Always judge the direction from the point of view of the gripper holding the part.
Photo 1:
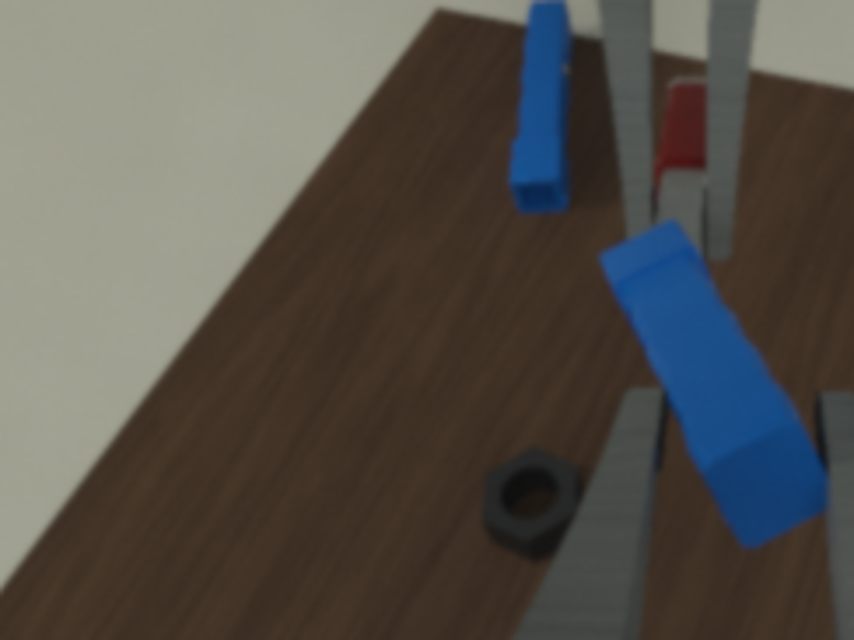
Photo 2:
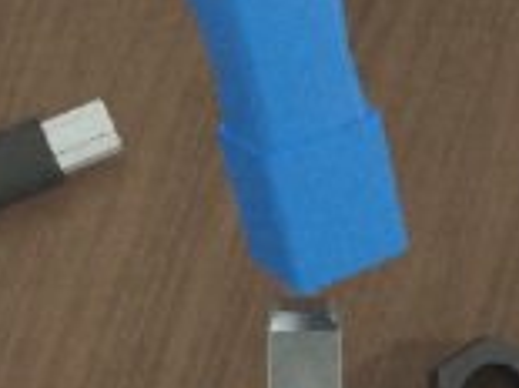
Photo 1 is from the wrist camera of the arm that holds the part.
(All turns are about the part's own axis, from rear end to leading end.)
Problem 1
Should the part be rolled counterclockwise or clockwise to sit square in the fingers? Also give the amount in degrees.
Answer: 25° clockwise

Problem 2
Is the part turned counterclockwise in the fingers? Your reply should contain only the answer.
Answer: yes
